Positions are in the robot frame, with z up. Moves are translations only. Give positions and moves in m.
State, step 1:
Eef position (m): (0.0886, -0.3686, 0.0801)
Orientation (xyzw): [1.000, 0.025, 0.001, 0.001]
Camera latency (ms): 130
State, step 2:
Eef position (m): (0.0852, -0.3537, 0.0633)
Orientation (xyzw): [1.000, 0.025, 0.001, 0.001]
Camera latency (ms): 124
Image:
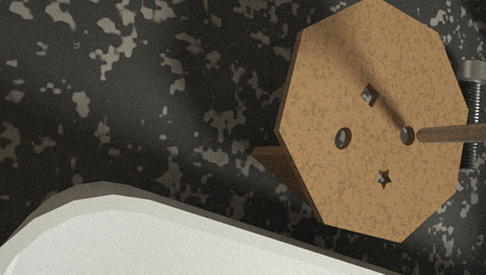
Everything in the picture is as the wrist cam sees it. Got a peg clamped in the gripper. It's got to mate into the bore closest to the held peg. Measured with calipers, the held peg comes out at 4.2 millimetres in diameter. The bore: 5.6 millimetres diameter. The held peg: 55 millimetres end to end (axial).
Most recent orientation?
[1.000, 0.025, 0.001, 0.001]
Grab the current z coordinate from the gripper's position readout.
0.0633 m
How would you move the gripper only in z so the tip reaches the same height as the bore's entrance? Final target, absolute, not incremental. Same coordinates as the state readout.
(0.0852, -0.3537, 0.0606)
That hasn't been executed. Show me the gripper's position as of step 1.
(0.0886, -0.3686, 0.0801)
